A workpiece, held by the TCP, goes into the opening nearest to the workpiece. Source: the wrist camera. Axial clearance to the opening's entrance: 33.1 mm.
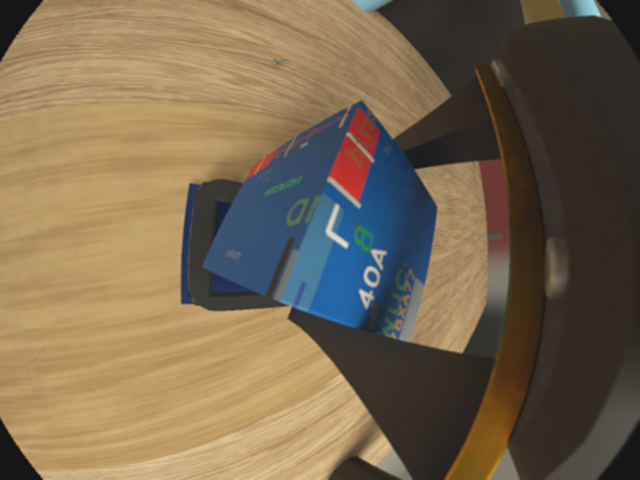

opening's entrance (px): (255, 249)
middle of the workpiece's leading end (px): (274, 238)
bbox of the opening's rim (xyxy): [212, 200, 292, 293]
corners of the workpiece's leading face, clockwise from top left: (254, 164), (328, 219), (295, 306), (201, 266)
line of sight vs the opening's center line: 25°
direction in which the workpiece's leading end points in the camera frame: [-0.65, 0.02, 0.76]
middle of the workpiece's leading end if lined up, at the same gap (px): (285, 249)
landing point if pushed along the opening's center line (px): (245, 241)
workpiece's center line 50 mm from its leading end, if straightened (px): (365, 232)

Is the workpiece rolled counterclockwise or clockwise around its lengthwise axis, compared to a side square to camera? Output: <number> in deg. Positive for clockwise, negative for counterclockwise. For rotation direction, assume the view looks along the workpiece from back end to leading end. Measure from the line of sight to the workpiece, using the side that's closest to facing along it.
29

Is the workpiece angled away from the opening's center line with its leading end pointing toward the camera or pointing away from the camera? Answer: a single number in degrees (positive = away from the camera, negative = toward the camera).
1

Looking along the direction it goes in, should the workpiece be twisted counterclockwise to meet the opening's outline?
Yes.

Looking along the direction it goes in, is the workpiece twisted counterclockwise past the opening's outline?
No.

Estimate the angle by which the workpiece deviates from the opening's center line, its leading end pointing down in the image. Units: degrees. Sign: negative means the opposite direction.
-1

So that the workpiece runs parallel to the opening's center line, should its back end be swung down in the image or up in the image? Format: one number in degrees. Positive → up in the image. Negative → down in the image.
1

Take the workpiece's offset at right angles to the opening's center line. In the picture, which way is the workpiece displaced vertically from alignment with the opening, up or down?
Up

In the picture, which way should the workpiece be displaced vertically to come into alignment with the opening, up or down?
Down

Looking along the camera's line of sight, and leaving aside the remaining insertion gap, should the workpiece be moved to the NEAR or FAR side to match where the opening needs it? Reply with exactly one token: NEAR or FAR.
FAR

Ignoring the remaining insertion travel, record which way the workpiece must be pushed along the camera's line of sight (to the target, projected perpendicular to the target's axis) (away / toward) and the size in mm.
Away, 5.9 mm
